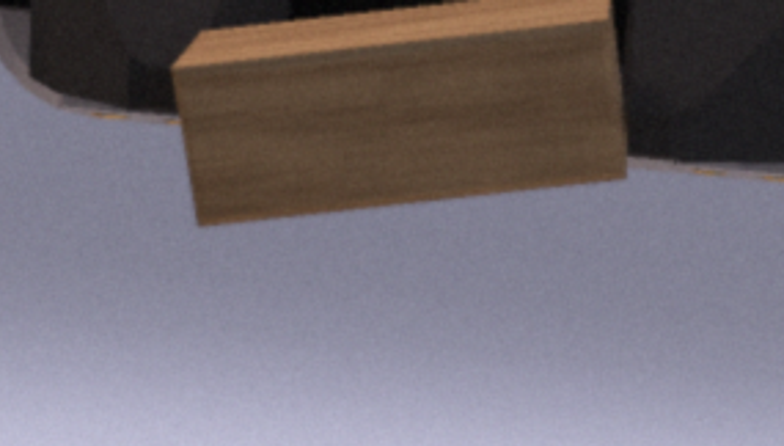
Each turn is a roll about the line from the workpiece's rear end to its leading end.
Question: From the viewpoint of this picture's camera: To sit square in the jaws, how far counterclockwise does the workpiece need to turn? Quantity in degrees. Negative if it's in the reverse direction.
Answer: -12
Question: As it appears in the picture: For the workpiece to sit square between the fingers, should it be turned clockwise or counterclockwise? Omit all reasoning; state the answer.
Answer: clockwise
